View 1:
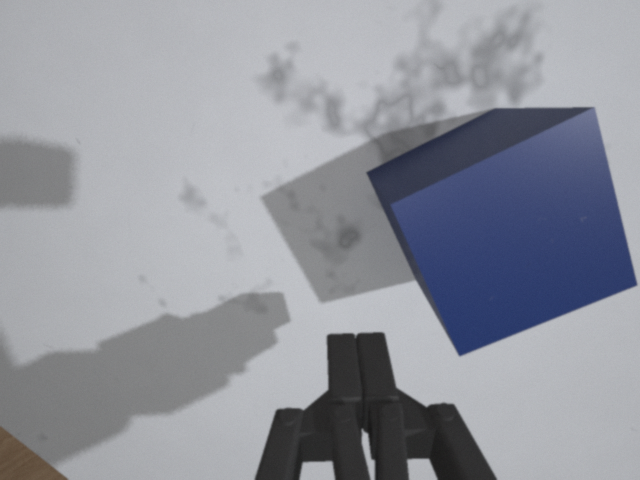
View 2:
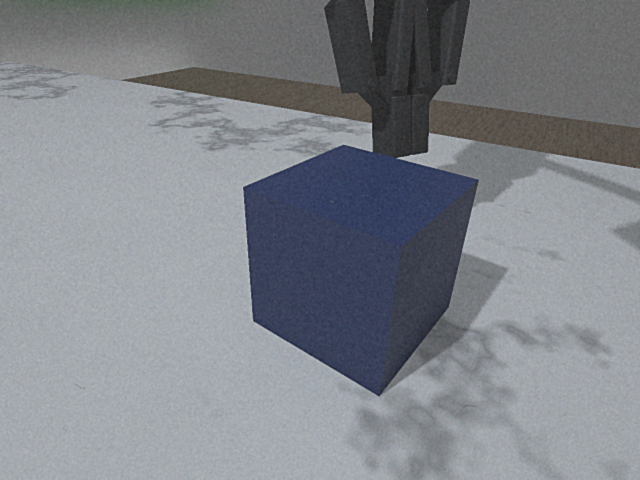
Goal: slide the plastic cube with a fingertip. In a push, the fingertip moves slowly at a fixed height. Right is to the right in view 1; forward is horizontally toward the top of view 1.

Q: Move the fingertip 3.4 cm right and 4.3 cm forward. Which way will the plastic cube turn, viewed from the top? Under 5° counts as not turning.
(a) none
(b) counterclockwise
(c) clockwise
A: c

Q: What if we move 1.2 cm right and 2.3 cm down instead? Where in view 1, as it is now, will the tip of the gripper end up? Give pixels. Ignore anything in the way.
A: (378, 317)

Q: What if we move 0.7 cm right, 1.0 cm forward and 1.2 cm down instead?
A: (372, 308)

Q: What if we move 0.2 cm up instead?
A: (355, 353)

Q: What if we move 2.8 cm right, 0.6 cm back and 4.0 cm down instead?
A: (406, 308)

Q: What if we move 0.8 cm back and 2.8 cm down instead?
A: (348, 326)

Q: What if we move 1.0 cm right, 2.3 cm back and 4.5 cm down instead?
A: (365, 333)
